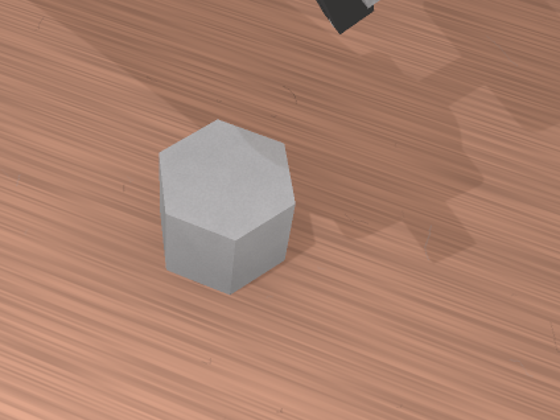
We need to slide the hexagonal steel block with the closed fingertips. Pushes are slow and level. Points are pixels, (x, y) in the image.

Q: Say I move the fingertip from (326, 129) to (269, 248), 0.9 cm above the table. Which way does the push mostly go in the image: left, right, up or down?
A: down

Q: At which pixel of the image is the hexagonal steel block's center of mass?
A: (223, 208)

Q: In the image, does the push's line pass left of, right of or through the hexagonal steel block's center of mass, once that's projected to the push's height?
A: Right of it

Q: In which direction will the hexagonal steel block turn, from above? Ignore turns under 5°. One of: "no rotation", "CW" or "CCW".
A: CW
